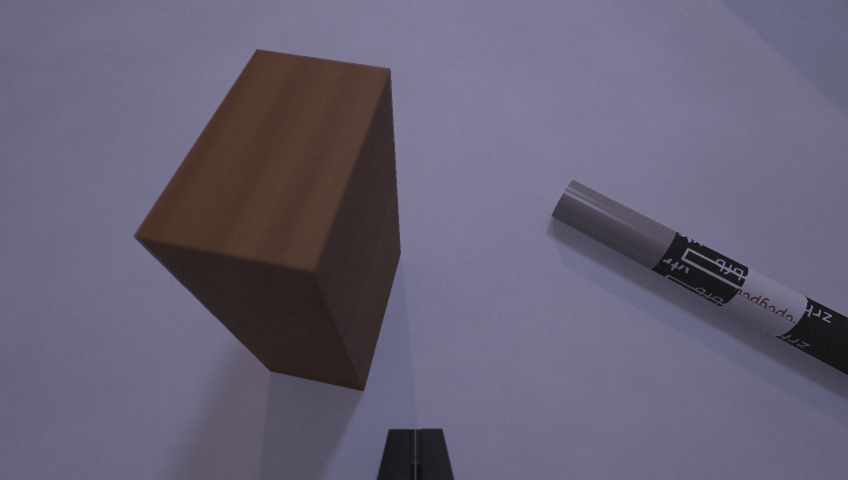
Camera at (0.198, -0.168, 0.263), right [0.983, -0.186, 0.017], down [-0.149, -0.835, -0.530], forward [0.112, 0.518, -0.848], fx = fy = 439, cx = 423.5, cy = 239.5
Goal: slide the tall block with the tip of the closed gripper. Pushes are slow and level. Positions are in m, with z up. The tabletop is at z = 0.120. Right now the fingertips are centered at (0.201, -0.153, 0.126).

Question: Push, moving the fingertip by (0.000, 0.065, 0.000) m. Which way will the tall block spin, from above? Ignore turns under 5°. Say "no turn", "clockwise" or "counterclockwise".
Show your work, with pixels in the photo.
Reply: The push goes from (415, 450) to (384, 256).
In the photo, it goes mostly up.
The center of mass is at (319, 248). Projected to the push's height, it's at (338, 301).
The push's line passes right of the center of mass.
Pushing up, right of the center of mass, turns it counterclockwise.
Answer: counterclockwise

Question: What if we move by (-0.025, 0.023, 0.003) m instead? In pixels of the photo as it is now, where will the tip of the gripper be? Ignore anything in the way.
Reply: (318, 383)

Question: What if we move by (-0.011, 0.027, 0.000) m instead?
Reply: (366, 365)

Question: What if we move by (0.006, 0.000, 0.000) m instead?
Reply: (434, 446)

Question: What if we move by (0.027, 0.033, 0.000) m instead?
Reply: (476, 325)
